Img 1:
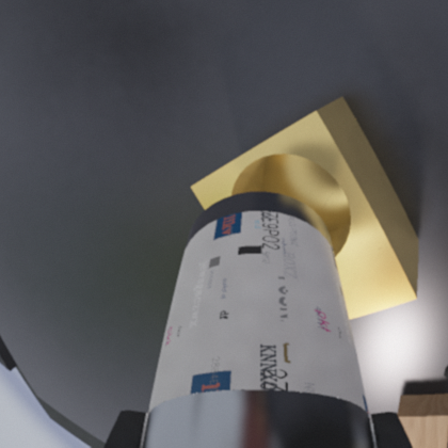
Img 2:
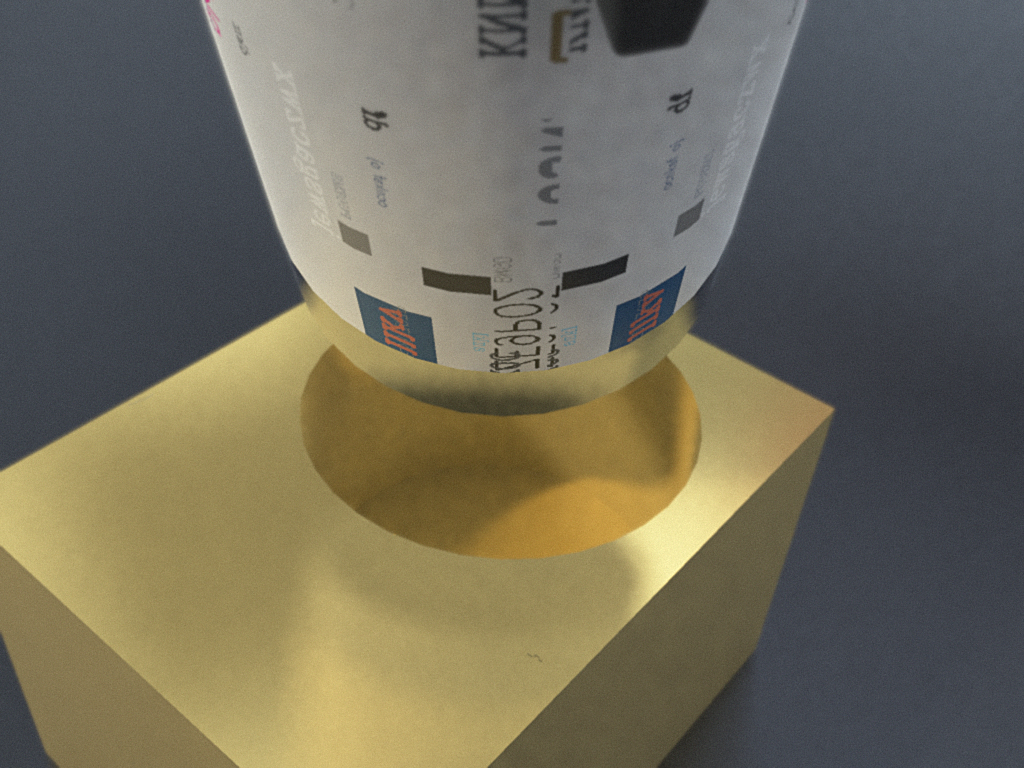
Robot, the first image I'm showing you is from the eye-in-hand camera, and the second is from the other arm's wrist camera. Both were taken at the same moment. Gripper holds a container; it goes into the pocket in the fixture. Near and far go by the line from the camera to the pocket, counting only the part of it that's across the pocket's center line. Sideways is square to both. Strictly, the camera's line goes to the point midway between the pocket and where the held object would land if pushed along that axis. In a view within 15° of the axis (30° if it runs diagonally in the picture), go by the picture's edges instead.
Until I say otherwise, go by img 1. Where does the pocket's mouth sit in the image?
[287, 216]

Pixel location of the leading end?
[259, 249]

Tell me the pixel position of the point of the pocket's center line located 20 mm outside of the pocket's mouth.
[271, 236]

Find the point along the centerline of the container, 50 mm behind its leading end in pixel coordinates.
[258, 362]

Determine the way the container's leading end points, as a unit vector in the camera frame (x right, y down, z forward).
[-0.01, -0.51, 0.86]

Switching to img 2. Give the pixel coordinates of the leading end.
[506, 227]

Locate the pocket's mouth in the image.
[502, 406]

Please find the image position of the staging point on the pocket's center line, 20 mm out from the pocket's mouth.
[510, 293]

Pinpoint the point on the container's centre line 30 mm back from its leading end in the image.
[505, 66]

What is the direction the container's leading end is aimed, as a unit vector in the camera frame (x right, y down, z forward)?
[0.00, 0.43, 0.90]

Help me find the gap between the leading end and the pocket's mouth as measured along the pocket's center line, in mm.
29.9 mm

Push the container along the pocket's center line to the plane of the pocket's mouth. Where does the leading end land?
[493, 402]

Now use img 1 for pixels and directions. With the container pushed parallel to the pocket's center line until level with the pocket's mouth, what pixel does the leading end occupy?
[285, 217]

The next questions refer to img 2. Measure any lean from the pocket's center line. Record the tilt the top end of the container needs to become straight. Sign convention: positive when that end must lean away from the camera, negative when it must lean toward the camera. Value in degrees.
25°

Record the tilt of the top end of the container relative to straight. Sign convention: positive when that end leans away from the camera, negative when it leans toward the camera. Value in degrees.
-25°

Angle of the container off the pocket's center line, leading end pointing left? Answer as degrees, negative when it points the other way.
-2

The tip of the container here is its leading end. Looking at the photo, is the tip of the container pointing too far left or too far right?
It's pointing too far right.

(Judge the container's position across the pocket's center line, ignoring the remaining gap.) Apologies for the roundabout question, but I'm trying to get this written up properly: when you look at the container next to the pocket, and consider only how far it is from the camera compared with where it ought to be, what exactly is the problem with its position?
It's too far from the camera

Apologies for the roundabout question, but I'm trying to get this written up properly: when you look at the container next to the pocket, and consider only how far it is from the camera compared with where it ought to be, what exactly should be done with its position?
Move it closer to the camera
